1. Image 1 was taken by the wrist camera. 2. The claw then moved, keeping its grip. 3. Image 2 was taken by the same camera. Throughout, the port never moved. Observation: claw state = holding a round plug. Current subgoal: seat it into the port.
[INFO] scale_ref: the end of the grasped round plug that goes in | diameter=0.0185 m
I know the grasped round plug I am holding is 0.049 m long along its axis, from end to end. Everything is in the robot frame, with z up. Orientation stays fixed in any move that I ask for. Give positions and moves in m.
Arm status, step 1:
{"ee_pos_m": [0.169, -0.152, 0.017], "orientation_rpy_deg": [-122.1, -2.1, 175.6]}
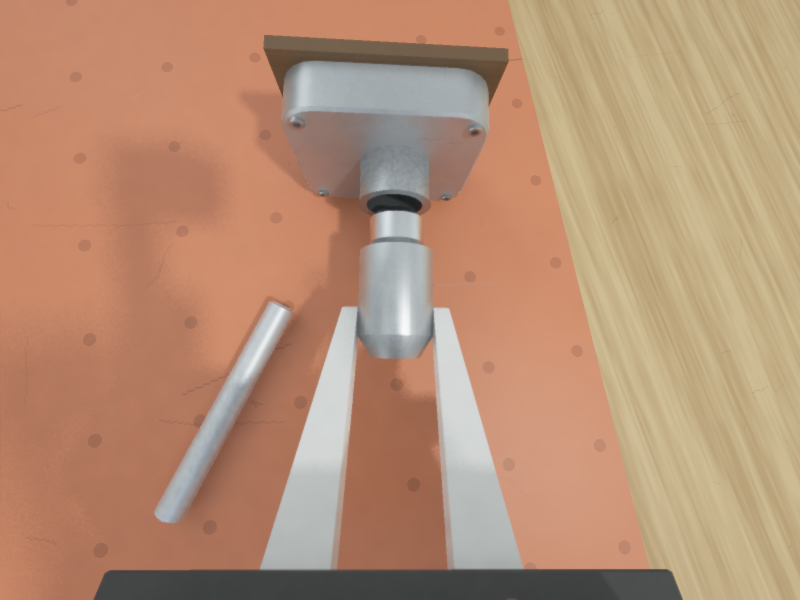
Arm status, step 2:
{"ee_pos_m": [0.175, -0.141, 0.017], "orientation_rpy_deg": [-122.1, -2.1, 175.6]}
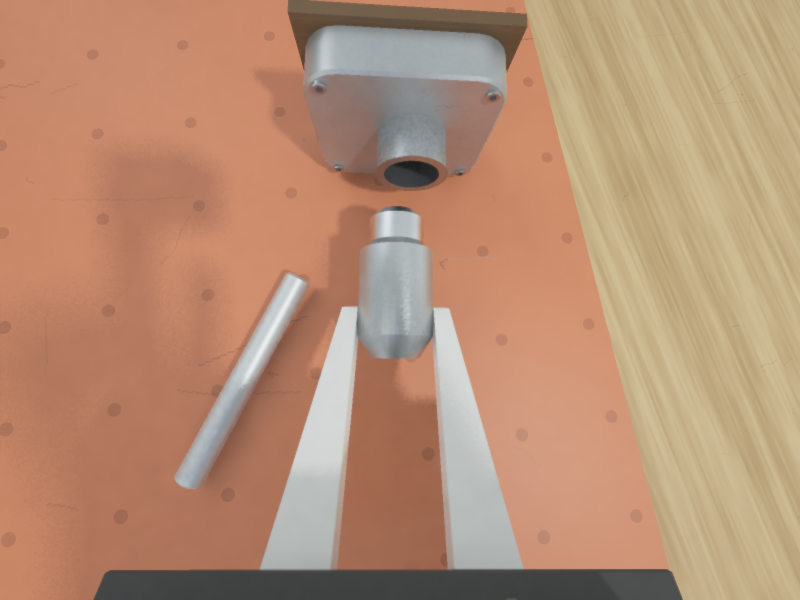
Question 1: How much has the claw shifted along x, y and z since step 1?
[0.006, 0.011, 0.000]
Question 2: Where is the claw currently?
[0.175, -0.141, 0.017]
